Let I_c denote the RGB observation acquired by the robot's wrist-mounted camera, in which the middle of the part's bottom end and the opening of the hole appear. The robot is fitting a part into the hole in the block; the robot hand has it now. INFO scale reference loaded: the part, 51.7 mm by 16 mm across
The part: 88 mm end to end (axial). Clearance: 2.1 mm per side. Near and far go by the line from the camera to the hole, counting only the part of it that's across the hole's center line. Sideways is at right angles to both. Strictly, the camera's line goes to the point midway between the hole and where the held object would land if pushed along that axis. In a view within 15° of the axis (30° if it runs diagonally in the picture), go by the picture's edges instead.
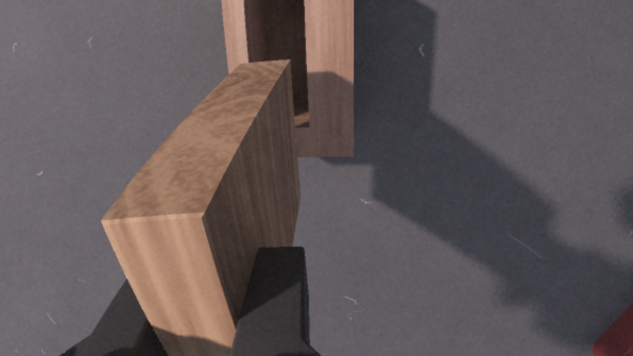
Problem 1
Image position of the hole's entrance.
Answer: [276, 55]
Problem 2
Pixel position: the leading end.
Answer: [272, 133]
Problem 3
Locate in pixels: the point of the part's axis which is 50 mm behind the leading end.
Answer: [240, 215]
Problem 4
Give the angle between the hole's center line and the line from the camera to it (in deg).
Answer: 12.9°
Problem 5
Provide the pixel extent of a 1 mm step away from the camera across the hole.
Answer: 2.8
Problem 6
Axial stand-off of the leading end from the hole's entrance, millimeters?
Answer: Can't tell exactly from nearly end-on: probably 9 to 24 mm. A side view would settle it.
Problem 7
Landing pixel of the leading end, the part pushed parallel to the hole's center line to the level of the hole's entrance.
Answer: [277, 122]
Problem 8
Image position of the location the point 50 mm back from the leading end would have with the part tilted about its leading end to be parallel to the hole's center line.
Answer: [238, 208]
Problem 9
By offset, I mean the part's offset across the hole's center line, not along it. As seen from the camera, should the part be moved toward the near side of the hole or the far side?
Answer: near
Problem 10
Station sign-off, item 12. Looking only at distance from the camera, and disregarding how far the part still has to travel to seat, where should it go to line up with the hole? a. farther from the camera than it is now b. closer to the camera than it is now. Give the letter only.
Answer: b
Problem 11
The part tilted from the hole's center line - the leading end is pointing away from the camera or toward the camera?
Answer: Toward
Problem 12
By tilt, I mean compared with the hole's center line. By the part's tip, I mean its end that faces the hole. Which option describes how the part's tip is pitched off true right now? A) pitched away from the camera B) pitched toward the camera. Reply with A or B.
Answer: B
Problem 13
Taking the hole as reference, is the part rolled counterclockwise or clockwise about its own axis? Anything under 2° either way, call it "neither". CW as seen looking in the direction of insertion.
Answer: neither
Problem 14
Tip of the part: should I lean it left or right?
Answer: Right.
